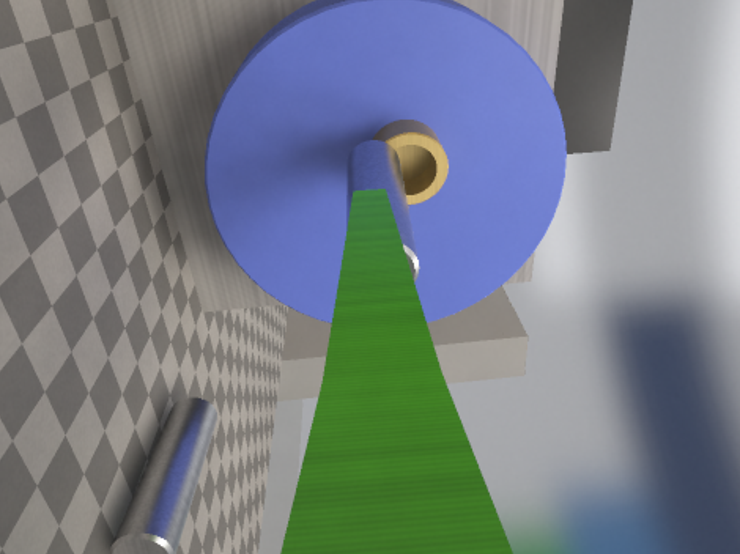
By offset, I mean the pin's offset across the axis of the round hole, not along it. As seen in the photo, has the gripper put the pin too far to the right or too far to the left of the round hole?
It has put it too far to the left.
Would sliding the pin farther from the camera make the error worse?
No
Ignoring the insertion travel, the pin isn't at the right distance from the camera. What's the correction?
Move it farther from the camera.
